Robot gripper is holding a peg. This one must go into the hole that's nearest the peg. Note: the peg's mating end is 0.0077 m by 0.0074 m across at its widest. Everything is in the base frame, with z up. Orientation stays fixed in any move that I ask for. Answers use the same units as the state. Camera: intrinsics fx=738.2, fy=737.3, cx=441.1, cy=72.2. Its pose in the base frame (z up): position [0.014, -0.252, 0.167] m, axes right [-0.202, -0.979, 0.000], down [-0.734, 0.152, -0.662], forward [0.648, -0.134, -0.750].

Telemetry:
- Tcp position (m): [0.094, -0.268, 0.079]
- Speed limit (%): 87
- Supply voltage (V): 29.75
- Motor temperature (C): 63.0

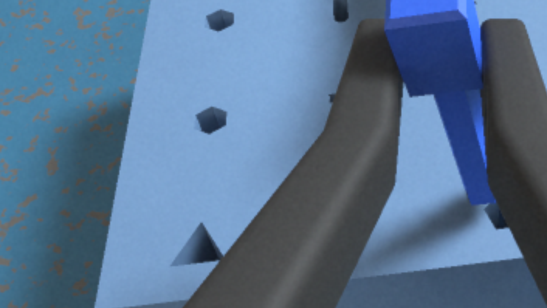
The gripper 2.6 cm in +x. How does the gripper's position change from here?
[0.026, 0.000, 0.000]
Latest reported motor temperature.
63.0 C
